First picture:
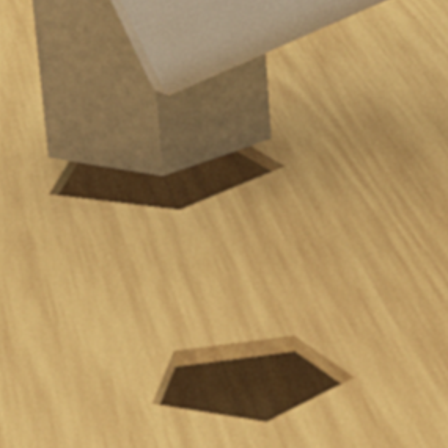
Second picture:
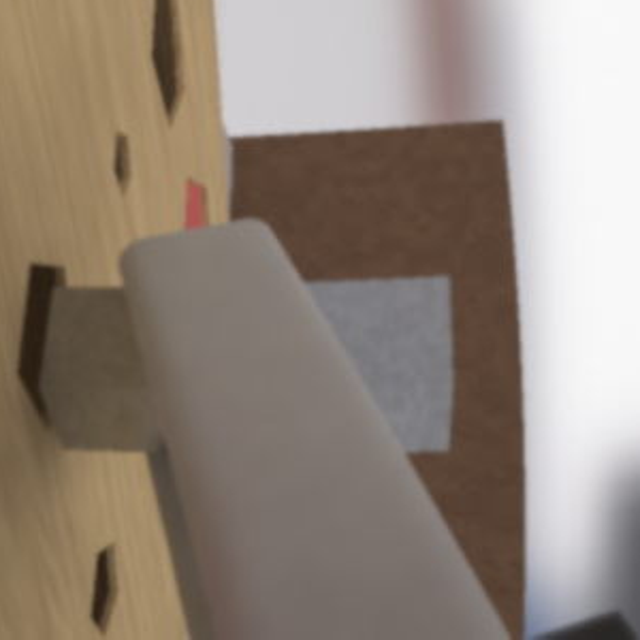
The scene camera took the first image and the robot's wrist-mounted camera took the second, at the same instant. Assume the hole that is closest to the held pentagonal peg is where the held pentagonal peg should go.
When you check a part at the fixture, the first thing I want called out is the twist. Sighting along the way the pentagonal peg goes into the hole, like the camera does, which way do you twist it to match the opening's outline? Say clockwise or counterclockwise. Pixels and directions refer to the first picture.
counterclockwise

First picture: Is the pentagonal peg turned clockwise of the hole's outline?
Yes.

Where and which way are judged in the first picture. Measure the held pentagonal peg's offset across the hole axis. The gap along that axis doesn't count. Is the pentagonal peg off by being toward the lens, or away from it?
Away from the lens, 4.2 mm.
